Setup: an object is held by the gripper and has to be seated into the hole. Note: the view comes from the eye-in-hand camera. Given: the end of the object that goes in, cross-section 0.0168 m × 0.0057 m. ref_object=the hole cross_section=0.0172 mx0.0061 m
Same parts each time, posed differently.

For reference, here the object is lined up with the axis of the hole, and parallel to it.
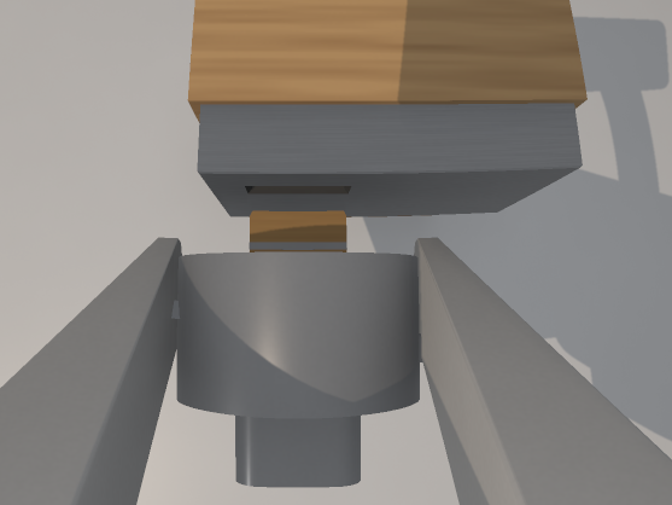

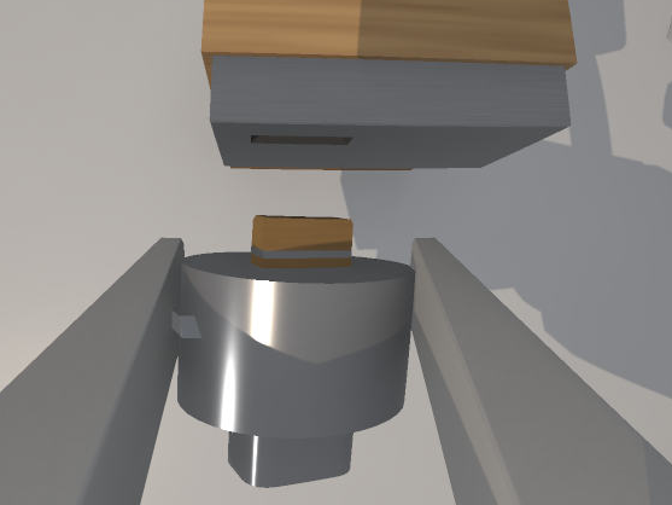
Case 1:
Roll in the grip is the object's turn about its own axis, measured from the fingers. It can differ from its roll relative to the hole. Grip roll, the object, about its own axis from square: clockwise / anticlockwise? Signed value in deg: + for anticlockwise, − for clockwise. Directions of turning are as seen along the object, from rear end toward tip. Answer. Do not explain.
-26
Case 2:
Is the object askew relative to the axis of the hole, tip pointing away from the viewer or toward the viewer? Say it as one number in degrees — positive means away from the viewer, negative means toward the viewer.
-8
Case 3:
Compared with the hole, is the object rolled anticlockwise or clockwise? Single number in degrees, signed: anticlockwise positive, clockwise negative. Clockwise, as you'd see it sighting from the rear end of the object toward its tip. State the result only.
-22
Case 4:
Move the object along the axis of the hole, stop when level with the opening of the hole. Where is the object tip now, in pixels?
[304, 134]
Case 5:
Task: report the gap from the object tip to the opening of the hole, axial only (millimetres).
14.8

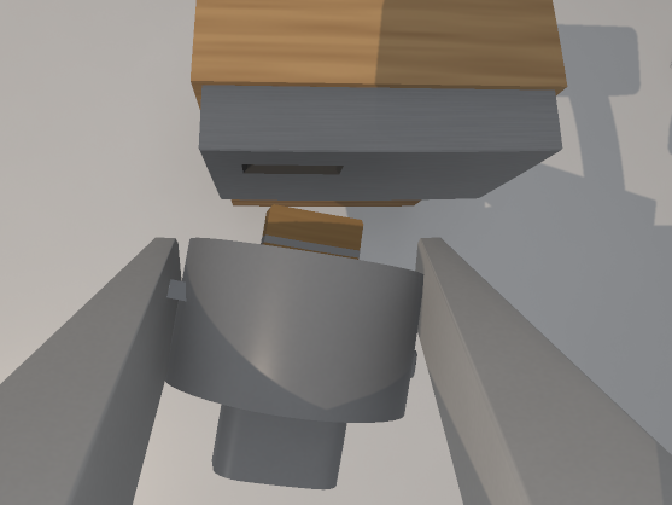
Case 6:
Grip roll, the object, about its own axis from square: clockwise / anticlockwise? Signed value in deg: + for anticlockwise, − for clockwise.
-9
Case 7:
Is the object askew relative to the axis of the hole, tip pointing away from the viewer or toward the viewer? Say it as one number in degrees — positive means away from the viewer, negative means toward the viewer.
0
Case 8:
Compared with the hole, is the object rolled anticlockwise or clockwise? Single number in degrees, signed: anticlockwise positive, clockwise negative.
-7
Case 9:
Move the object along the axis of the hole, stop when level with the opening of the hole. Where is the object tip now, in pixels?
[314, 164]
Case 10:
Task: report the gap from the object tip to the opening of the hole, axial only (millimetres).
9.1

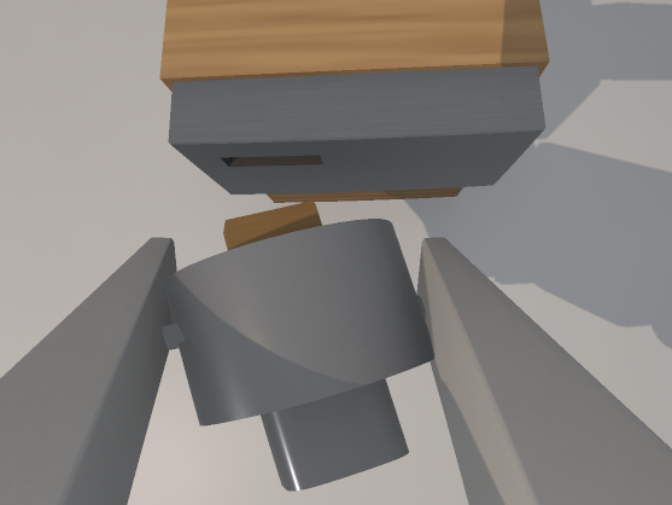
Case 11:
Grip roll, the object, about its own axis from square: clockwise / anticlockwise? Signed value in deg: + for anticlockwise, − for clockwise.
-9
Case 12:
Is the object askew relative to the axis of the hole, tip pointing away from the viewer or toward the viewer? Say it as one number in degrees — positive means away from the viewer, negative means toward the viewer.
7
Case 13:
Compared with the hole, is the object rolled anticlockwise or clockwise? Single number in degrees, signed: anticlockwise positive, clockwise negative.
-17
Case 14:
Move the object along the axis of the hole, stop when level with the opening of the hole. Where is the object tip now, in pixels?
[268, 157]
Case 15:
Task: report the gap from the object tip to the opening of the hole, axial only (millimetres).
10.7

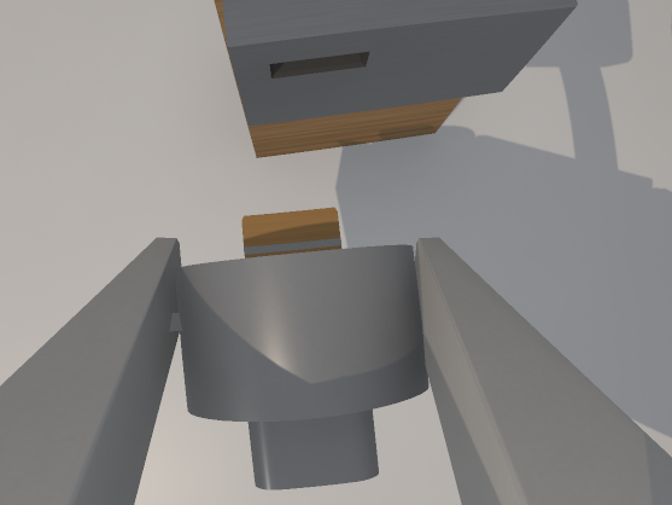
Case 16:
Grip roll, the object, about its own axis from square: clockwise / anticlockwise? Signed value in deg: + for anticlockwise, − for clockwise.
0
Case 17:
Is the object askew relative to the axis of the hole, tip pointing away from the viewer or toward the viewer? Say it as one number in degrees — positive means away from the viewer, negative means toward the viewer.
0
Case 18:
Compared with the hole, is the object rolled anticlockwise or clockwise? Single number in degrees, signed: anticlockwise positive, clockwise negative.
0
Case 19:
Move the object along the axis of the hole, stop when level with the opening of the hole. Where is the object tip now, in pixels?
[270, 74]
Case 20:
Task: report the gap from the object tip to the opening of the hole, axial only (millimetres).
26.9

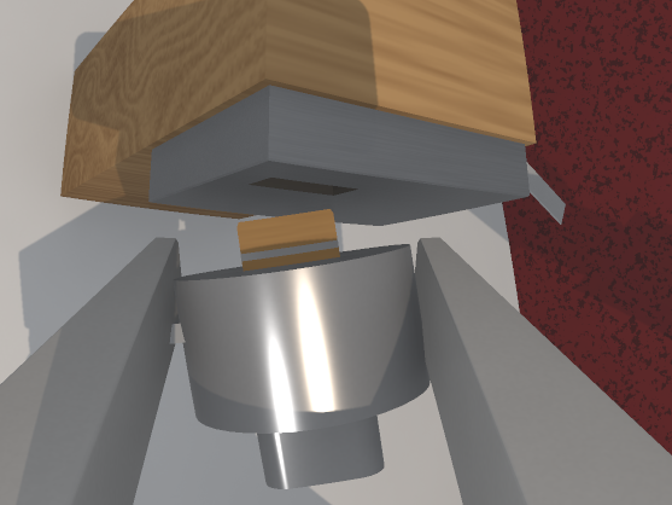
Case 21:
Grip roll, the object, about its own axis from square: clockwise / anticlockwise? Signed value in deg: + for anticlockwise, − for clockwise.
-1
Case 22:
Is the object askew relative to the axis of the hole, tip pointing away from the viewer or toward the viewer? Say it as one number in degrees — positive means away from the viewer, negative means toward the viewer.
-7
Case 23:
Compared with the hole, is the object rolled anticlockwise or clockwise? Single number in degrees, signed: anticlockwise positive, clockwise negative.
34
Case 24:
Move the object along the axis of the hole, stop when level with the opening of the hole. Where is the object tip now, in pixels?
[284, 188]
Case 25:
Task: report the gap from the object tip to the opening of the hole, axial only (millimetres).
5.0

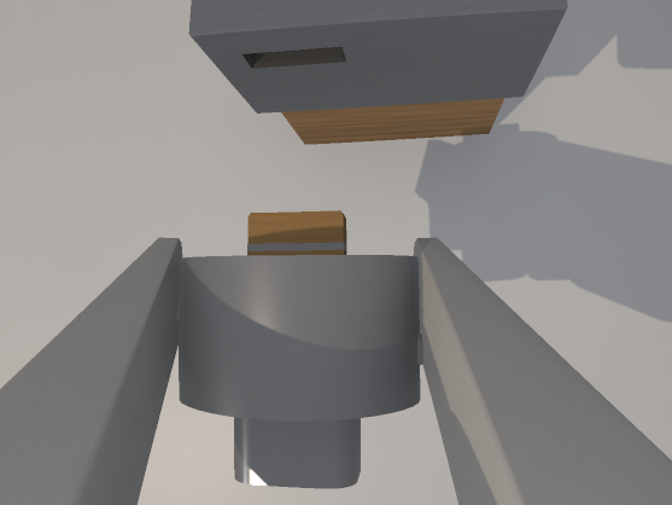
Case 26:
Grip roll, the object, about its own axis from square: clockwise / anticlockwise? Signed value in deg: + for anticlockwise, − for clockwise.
10
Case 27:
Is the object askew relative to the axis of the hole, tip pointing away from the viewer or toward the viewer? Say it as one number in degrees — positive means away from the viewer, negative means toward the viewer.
0
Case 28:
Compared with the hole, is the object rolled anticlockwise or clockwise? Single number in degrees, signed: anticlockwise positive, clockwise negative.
0
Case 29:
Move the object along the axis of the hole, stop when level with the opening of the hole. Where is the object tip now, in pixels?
[297, 62]
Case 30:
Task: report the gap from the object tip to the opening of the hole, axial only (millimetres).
28.9

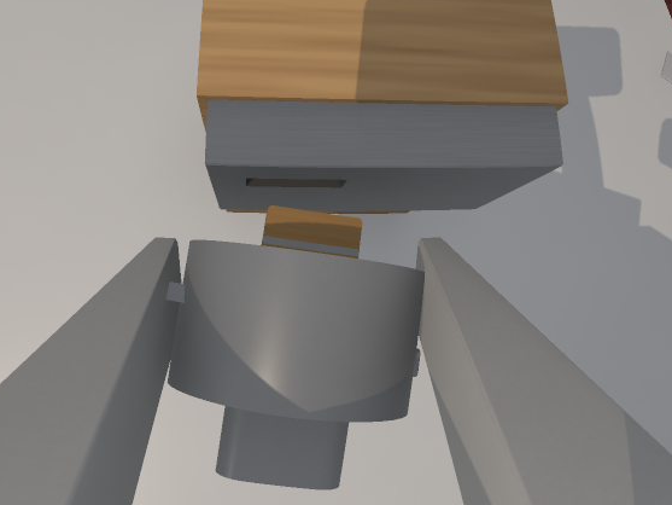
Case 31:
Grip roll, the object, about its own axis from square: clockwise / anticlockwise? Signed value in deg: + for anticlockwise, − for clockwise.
-5
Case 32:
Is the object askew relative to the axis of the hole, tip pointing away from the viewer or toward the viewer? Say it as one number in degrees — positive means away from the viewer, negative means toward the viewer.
0
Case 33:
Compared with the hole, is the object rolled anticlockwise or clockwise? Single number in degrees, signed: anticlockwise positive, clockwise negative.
-1
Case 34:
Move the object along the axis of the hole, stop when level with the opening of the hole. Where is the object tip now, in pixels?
[313, 177]
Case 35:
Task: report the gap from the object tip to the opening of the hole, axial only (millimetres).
6.7
